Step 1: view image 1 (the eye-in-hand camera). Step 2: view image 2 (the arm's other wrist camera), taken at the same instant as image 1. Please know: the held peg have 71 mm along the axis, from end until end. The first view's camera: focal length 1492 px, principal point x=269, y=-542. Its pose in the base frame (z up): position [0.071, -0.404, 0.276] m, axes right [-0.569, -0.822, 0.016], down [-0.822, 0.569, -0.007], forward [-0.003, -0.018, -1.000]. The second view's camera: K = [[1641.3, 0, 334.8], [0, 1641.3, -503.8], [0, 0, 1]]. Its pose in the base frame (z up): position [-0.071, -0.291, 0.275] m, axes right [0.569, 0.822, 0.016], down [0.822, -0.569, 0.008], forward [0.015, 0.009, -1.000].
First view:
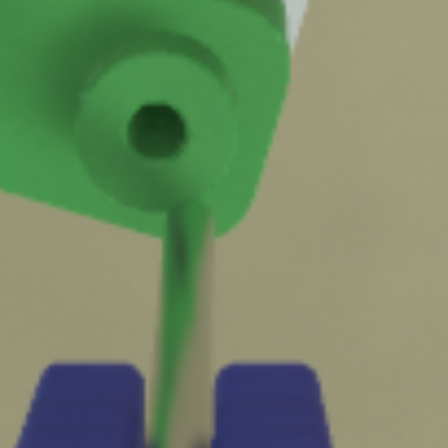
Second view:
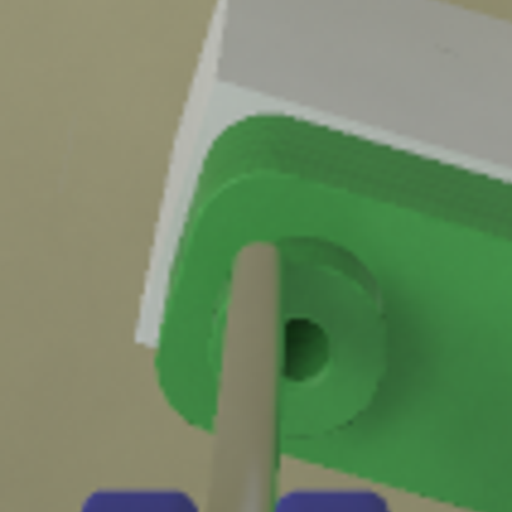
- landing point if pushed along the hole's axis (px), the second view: x=260, y=260
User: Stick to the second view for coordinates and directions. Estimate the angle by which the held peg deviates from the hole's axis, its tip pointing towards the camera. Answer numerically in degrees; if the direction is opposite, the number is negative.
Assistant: 4
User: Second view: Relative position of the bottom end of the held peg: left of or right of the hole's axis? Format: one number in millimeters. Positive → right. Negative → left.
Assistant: -4.7
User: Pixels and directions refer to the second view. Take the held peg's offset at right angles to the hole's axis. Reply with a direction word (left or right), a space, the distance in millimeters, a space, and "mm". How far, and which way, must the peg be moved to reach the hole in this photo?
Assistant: right 4.7 mm
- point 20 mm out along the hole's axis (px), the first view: x=145, y=213
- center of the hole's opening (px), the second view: x=299, y=352
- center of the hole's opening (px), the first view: x=155, y=133
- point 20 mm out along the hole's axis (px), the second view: x=297, y=457
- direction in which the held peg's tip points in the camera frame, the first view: [-0.03, 0.07, 1.00]
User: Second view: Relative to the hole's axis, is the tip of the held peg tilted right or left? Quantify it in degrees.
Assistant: 1° right
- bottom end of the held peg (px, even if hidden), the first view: x=190, y=223
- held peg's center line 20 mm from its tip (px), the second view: x=252, y=374
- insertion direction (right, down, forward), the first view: [-0.02, 0.01, 1.00]
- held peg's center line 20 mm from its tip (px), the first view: x=185, y=302
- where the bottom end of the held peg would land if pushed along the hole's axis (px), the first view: x=190, y=218
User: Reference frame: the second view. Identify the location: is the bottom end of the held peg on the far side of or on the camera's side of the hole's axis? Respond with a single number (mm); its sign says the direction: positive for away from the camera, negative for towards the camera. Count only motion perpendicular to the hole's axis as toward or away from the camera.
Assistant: -10.4
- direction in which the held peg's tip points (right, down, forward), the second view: [0.00, -0.08, 1.00]
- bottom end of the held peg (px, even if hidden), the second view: x=260, y=266
